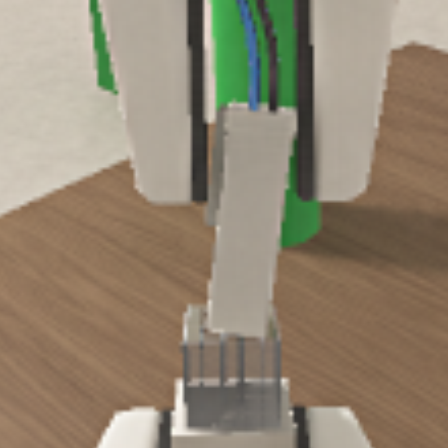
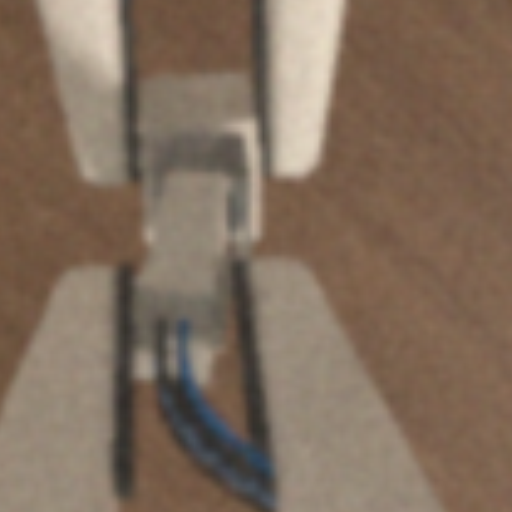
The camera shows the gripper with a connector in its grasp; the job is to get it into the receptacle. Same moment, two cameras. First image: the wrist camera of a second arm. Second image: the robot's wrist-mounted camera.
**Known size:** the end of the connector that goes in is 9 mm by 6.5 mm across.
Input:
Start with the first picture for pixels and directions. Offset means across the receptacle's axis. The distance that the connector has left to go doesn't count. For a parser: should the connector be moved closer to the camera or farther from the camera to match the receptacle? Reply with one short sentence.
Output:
It should be moved farther from the camera.
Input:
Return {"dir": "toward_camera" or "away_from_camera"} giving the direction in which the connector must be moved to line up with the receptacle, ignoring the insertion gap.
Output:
{"dir": "away_from_camera"}
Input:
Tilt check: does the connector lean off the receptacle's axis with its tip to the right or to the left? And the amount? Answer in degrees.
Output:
7.7 degrees left
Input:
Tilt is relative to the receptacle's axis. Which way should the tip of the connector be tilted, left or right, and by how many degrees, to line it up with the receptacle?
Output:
Right, 7.7 degrees
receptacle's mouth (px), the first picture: (231, 321)
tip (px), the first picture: (238, 322)
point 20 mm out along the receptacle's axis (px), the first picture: (227, 143)
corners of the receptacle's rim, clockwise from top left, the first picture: (201, 309), (260, 307), (263, 334), (199, 335)
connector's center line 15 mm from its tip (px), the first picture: (254, 186)
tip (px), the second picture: (196, 206)
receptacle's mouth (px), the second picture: (204, 230)
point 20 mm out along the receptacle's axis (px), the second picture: (213, 340)
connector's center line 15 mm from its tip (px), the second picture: (181, 286)
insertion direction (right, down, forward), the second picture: [-0.02, -0.49, 0.87]
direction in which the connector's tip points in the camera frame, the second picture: [0.11, -0.50, 0.86]
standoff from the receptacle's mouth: 1.0 mm
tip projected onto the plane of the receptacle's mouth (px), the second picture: (196, 201)
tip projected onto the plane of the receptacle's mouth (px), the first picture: (238, 331)
